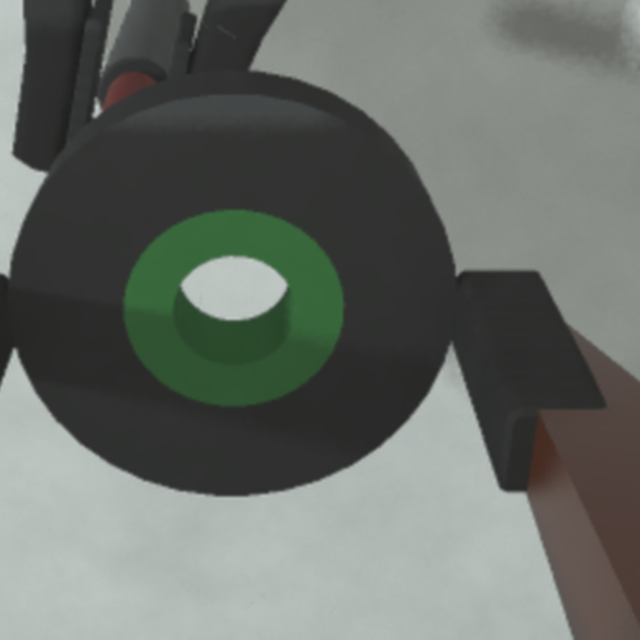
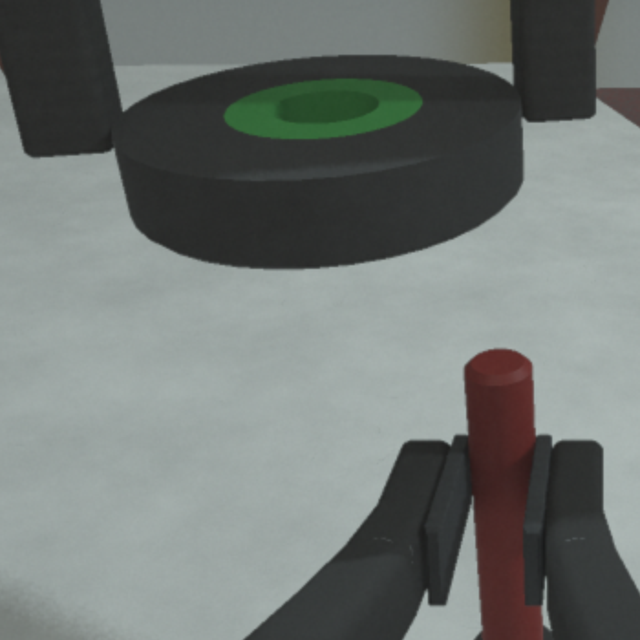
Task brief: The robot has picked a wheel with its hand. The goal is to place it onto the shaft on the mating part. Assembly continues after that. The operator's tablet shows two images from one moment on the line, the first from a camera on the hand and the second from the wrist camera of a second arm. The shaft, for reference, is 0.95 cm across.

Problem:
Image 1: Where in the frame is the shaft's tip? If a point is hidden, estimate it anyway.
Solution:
[99, 224]
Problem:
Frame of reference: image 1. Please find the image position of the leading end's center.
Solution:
[234, 270]
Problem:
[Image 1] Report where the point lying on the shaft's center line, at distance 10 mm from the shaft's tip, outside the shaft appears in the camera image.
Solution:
[89, 259]
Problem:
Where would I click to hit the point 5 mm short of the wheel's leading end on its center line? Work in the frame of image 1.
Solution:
[234, 291]
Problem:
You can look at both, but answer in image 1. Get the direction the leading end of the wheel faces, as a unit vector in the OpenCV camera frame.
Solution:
[-0.04, -0.39, 0.92]
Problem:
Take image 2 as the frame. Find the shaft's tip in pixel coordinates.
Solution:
[497, 361]
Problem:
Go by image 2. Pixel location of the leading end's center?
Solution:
[336, 186]
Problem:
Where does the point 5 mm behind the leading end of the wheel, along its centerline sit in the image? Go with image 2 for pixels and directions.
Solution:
[330, 144]
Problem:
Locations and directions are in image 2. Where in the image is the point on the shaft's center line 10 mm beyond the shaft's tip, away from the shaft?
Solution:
[494, 295]
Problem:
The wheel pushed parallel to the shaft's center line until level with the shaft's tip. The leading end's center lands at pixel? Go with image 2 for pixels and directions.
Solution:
[363, 414]
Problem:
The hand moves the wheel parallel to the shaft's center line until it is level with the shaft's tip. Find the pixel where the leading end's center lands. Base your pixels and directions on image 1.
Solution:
[236, 158]
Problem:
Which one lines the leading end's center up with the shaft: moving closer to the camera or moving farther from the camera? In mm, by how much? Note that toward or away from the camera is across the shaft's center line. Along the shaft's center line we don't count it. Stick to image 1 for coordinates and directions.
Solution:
12 mm farther
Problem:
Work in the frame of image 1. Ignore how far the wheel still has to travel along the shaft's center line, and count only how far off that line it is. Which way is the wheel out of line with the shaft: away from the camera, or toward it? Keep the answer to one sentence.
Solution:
It is out of line toward the camera.
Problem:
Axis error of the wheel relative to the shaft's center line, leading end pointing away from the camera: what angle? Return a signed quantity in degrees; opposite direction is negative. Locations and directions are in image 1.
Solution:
3
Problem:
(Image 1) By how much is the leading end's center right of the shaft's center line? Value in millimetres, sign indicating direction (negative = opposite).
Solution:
16
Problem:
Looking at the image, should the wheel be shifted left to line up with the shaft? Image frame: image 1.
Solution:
Yes
